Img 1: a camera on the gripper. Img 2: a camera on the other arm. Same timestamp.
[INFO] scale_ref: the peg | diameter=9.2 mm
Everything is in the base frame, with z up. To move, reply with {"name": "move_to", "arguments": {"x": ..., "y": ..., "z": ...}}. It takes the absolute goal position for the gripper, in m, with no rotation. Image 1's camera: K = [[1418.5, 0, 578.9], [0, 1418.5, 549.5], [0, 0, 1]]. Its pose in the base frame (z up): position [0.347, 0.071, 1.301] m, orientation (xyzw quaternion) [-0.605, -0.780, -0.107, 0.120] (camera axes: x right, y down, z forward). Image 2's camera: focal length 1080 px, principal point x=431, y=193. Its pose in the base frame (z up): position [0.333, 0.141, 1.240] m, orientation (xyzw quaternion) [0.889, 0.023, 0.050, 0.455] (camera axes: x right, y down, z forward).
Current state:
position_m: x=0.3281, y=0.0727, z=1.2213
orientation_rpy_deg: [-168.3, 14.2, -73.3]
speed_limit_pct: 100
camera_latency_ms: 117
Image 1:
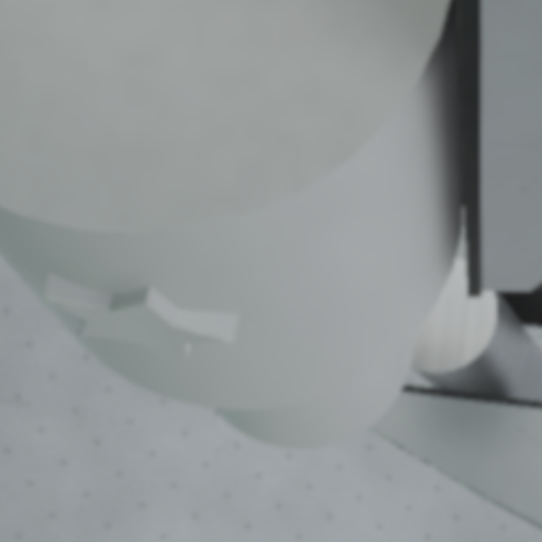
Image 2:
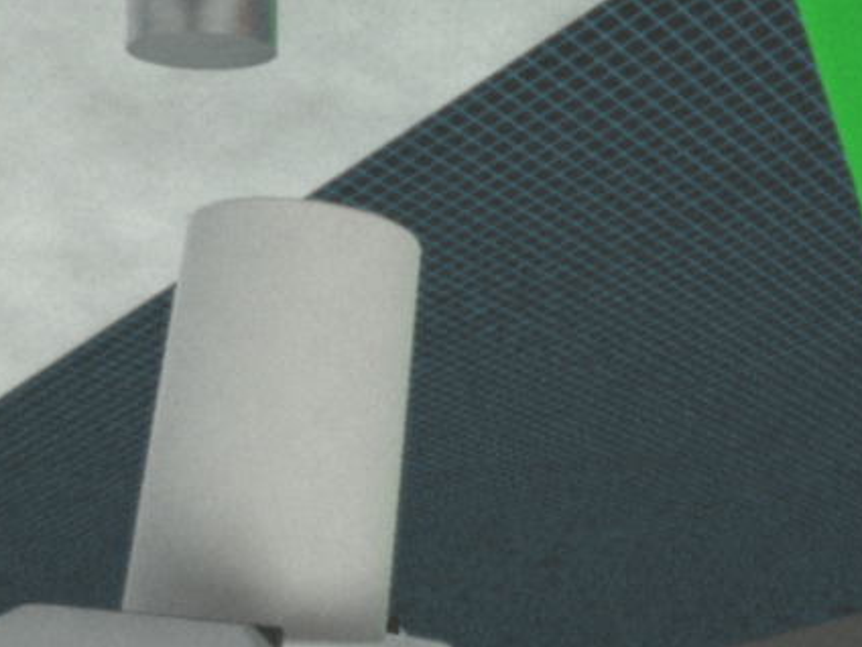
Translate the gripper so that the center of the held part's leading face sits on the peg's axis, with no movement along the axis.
{"name": "move_to", "arguments": {"x": 0.3219, "y": 0.0776, "z": 1.2239}}
